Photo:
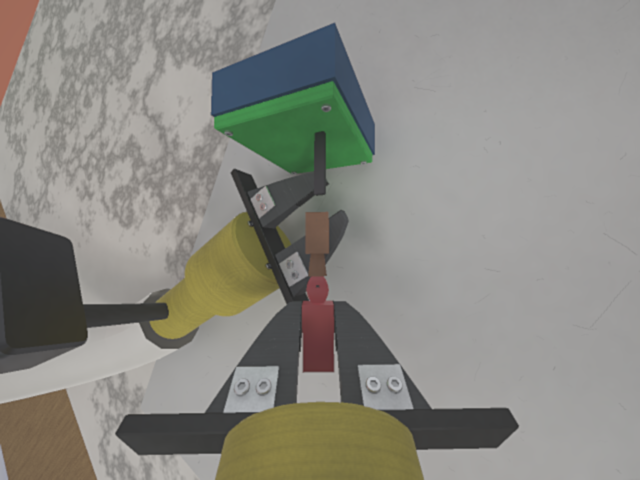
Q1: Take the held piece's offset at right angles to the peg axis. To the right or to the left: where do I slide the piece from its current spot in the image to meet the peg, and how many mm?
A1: To the right, 2 mm
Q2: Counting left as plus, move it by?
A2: -2 mm
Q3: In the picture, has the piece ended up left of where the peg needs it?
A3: Yes
